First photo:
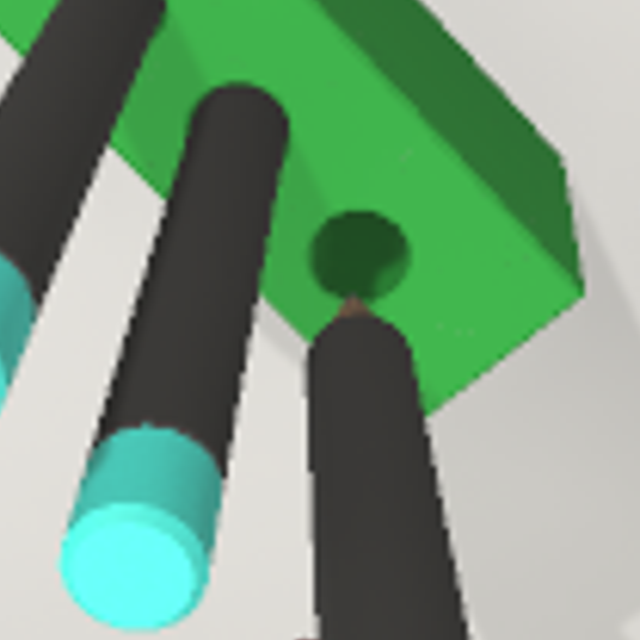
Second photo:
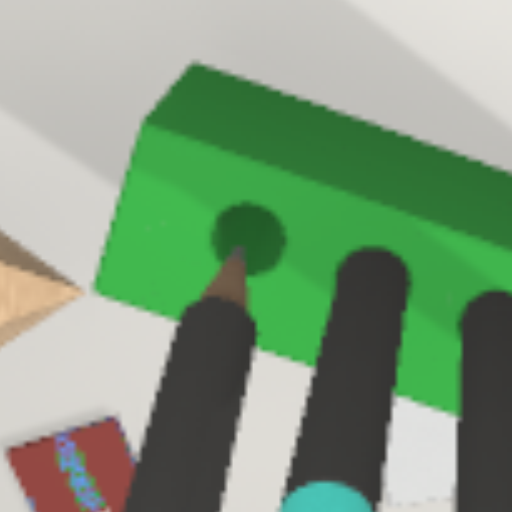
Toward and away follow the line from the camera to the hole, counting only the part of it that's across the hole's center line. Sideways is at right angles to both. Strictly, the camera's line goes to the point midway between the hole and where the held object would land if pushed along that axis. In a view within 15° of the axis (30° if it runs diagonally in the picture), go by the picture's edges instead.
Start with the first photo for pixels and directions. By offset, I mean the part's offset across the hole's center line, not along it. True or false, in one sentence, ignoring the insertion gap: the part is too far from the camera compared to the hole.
True, it is too far from the camera.
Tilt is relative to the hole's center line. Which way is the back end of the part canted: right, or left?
It's canted right.
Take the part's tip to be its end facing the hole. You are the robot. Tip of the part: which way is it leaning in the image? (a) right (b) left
b
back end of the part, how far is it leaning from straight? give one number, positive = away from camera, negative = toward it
-9°
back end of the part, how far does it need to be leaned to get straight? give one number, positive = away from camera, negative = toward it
+9°
